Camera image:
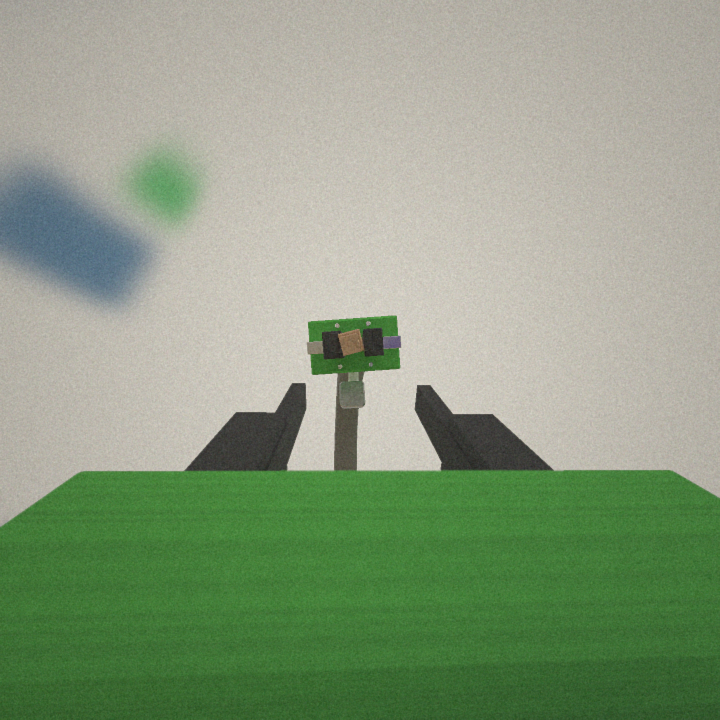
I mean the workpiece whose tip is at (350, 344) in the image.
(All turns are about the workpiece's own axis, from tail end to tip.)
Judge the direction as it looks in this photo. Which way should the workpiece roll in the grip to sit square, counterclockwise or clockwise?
Clockwise

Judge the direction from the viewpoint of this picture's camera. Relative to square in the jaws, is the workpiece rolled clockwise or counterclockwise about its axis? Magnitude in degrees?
Counterclockwise, 11 deg
